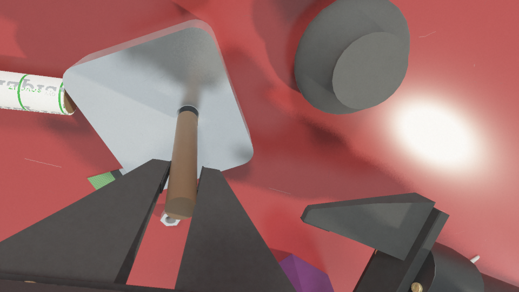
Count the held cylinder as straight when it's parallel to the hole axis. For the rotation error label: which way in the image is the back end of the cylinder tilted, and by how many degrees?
Right, 2°
